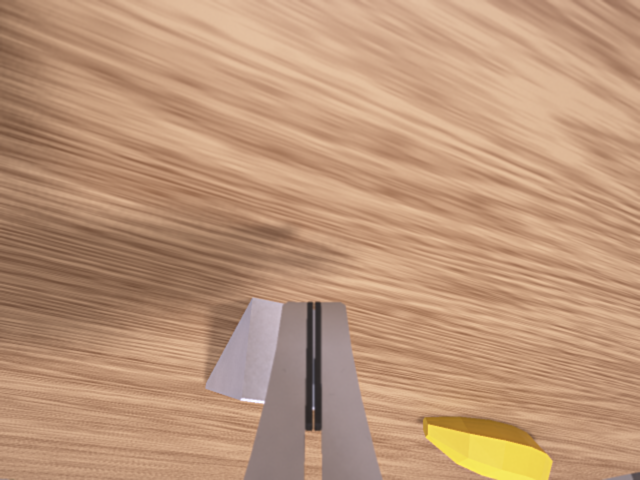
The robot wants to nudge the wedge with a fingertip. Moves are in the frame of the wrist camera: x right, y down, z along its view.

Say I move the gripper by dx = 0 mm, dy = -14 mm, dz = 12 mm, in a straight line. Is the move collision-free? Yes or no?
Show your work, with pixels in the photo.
Path of the gripper's tip: [314, 305] to [314, 247]
Height above the table: 30 mm to 11 mm
Nothing is in the way.
Answer: Yes
